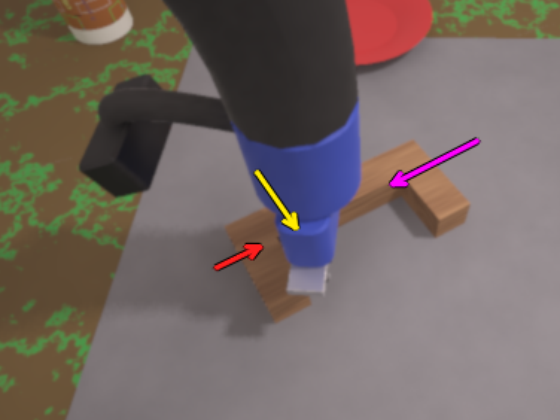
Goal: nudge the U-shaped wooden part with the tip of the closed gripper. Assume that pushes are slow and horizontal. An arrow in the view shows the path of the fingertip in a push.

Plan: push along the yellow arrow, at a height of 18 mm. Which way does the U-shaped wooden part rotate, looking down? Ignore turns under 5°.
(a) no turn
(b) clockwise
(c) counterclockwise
c

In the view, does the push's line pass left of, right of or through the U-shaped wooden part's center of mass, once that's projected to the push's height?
Left of it

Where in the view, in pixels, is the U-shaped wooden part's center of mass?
[343, 215]

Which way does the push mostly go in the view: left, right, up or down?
down
